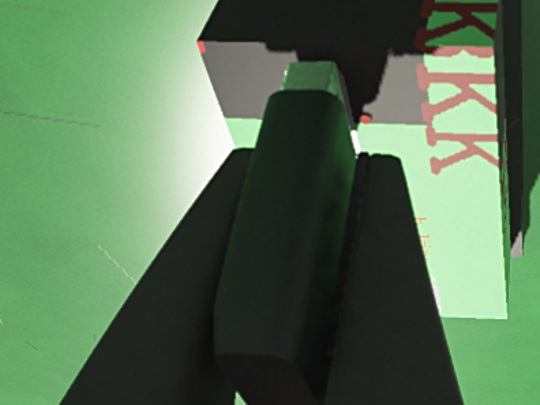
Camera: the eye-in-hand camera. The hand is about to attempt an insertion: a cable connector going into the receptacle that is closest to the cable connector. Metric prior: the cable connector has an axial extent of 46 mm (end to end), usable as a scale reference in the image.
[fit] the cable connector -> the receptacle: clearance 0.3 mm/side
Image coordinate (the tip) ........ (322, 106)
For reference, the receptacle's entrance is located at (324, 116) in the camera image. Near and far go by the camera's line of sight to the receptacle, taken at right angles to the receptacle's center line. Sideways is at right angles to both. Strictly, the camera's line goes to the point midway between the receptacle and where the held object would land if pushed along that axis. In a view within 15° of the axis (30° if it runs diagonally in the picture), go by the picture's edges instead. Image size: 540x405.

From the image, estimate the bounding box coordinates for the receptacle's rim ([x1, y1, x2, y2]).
[288, 70, 358, 158]
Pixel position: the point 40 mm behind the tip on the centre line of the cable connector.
(277, 345)
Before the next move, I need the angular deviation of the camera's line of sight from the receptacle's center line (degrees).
48°
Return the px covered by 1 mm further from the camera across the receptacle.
4.3
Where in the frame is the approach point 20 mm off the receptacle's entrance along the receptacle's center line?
(295, 219)
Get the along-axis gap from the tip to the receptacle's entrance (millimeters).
1.8 mm
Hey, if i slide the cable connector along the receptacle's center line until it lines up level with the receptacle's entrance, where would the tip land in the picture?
(325, 98)
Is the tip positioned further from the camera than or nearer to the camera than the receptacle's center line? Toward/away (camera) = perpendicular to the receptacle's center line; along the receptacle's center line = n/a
Nearer
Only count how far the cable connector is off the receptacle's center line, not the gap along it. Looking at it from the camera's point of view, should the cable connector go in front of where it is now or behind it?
behind
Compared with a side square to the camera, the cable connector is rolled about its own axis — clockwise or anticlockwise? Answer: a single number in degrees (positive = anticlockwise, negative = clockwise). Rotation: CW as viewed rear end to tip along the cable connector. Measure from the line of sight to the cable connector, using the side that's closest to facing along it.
20
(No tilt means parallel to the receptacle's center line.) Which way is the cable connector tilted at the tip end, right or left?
Left
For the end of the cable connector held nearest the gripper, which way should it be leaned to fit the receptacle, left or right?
left
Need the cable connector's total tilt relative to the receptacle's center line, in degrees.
4°
